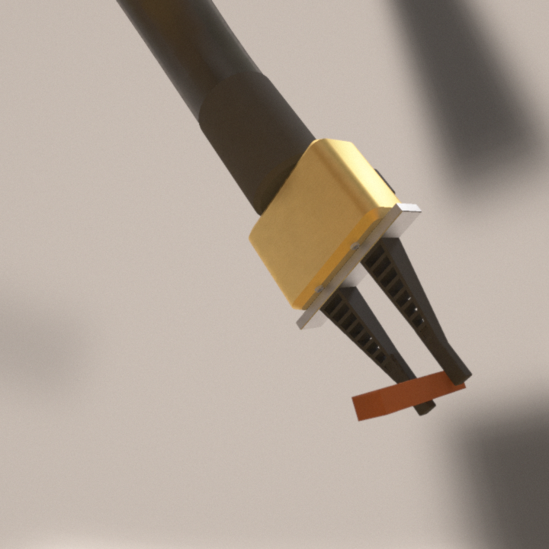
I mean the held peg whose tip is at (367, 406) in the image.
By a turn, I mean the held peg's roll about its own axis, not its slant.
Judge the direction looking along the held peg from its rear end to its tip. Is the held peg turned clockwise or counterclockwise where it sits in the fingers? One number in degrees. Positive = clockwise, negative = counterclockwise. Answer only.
-22
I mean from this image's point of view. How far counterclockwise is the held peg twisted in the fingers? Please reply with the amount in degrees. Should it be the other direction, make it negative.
-22
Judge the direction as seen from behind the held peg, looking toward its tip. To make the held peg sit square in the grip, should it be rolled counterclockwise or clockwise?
clockwise
